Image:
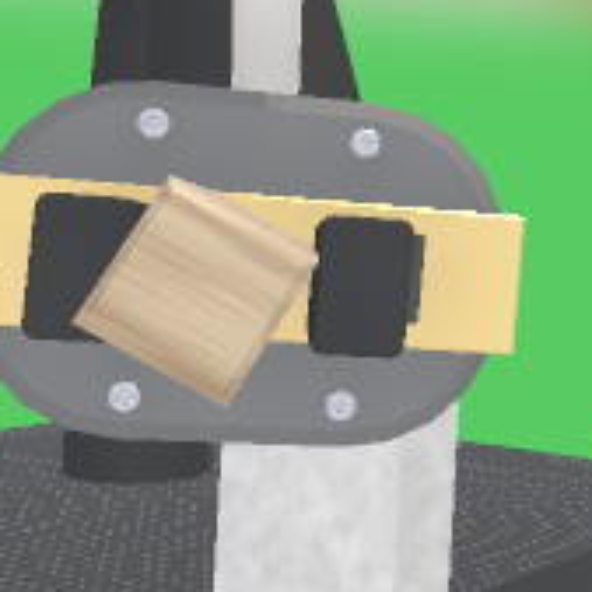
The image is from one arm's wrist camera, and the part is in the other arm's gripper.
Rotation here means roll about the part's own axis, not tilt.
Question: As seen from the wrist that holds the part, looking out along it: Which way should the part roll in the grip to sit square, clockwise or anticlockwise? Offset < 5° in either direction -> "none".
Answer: Clockwise
